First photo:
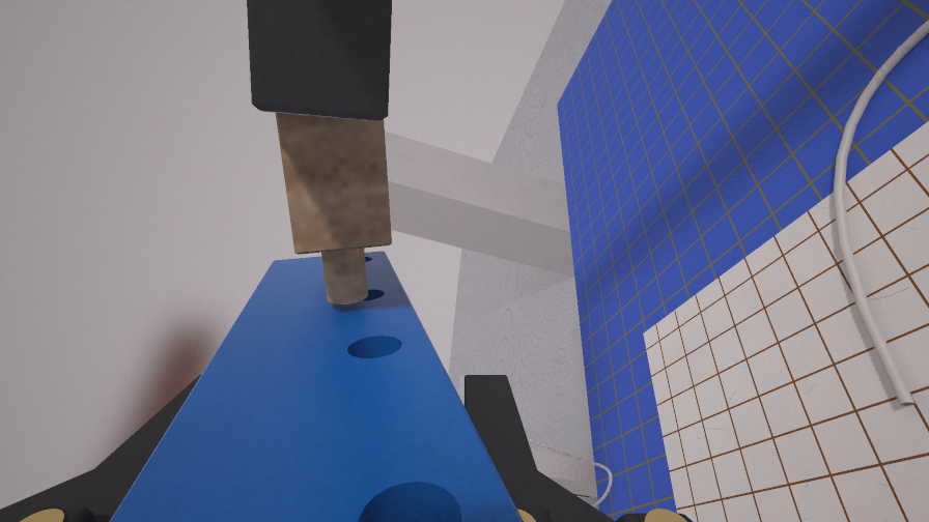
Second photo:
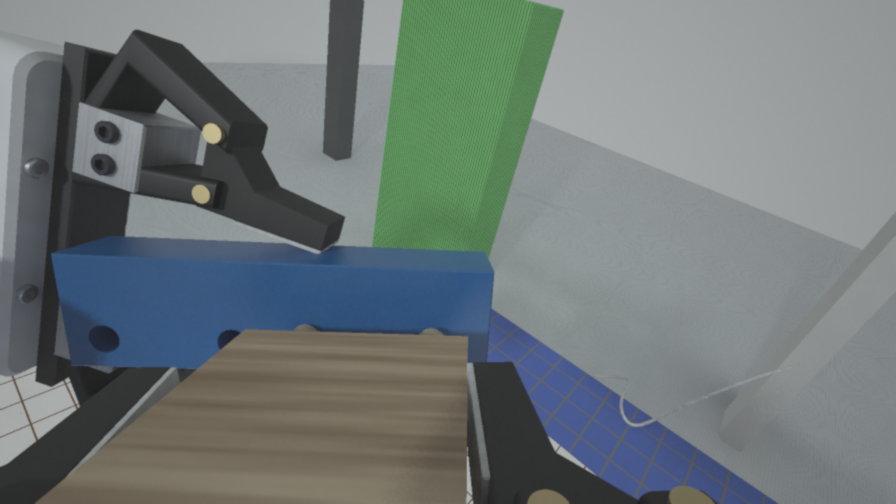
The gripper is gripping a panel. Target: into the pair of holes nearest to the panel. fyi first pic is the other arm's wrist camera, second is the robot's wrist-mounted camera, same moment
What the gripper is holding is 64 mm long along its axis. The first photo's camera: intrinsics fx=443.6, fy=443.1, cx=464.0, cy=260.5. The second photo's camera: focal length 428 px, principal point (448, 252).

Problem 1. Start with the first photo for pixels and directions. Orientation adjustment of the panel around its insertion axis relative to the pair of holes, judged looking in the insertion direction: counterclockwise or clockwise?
clockwise
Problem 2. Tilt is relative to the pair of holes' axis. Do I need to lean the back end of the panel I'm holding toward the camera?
No.
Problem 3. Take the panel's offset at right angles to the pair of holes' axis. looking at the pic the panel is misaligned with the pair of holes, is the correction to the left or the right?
to the right
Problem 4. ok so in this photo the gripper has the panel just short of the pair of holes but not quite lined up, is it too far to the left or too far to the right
too far to the left
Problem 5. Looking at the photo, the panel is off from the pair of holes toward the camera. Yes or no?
Yes
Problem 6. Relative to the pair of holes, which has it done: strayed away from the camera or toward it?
toward
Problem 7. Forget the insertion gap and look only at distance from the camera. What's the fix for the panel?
Move it away from the camera.
